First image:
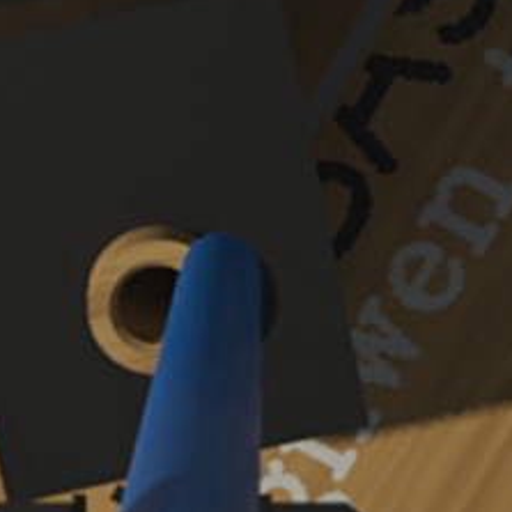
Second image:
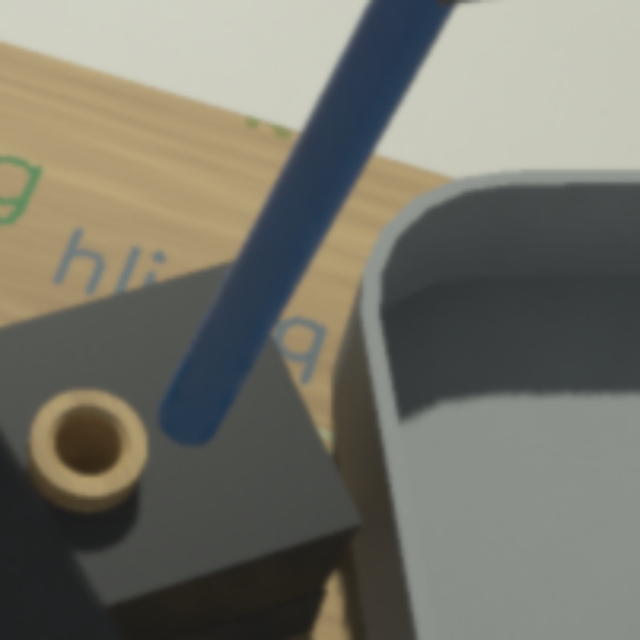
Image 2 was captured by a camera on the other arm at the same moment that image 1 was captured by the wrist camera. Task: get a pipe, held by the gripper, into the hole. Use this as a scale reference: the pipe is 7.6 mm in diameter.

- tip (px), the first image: [220, 272]
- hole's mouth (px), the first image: [158, 307]
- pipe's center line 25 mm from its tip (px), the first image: [213, 329]
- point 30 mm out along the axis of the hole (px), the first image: [169, 428]
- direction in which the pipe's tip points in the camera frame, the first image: [0.05, -0.02, 1.00]
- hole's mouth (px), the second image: [89, 442]
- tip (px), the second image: [187, 420]
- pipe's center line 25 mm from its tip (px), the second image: [252, 299]
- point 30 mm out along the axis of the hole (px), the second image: [121, 326]
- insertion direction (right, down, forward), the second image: [-0.08, 0.47, 0.88]
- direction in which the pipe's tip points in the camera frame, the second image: [-0.22, 0.56, 0.80]
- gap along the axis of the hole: 1.5 cm
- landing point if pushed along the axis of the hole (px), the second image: [167, 474]
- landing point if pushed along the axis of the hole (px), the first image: [210, 223]
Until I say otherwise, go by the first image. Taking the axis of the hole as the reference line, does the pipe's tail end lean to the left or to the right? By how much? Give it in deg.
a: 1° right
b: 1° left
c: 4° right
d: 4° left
d
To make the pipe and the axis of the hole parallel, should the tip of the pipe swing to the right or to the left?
left
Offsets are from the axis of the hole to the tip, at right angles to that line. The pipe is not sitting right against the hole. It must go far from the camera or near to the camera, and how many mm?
Far from the camera, by 8 mm.
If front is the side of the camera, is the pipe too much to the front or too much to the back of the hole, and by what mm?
Too much to the front, 8 mm.
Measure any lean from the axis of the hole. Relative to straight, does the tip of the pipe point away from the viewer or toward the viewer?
away
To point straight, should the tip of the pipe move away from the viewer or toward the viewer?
toward
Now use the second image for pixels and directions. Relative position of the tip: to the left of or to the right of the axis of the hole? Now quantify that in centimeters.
1.1 cm right
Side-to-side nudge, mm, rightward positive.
-11 mm
